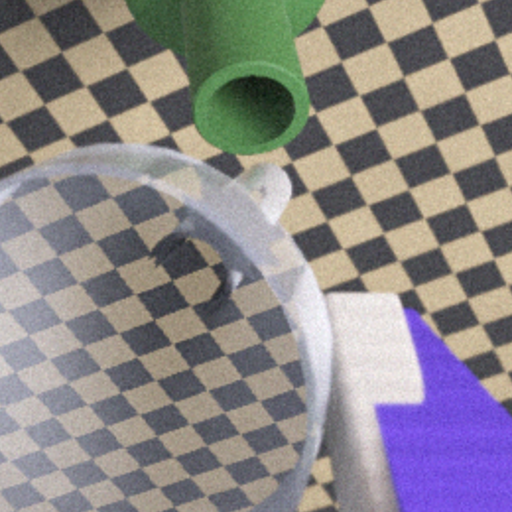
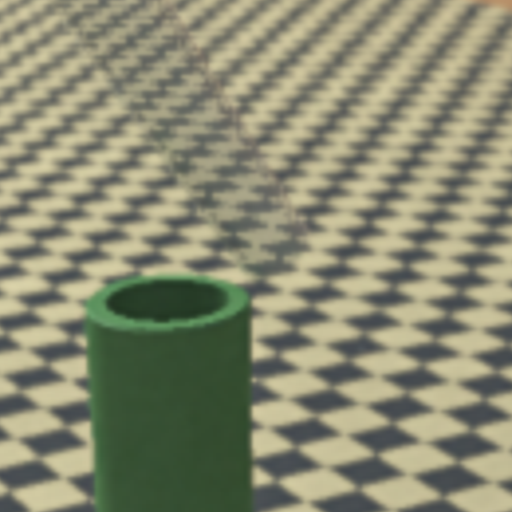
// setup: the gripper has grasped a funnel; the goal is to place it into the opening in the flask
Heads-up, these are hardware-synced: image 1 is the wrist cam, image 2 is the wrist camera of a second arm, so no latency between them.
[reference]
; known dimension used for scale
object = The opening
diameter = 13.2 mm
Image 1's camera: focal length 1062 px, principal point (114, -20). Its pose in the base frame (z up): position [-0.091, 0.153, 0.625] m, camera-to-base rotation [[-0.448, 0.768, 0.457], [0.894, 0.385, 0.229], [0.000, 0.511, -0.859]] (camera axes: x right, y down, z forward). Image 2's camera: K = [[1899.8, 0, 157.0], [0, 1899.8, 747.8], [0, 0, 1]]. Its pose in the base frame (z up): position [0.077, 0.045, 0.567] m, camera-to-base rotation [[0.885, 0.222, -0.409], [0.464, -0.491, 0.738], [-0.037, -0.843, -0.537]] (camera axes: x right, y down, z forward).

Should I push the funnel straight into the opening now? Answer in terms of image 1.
Not yet. Swing the funnel's tail end 12.2° right and 32.4° to the far side, pivoting on its tip. Shift the funnel 12 mm to the near side. Then guide it straight in.
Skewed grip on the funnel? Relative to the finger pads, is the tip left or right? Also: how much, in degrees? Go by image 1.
Right, 18.3°
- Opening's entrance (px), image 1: (250, 111)
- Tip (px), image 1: (265, 188)
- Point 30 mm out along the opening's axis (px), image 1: (277, 260)
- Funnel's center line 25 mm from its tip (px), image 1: (230, 228)
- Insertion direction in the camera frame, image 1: [0.00, -0.51, 0.86]
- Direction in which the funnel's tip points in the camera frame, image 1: [0.31, -0.02, 0.95]
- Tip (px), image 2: (275, 250)
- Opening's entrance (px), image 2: (167, 300)
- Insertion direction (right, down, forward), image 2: [0.04, 0.84, 0.54]
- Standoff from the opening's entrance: 4 mm
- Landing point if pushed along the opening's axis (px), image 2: (275, 289)
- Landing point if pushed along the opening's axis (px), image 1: (261, 170)
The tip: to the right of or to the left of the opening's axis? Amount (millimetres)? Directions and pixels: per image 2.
Right, 11 mm
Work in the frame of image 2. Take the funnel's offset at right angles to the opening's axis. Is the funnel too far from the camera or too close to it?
Too far from the camera, by 2 mm.
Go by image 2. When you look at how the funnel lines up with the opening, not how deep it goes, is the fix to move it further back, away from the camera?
No
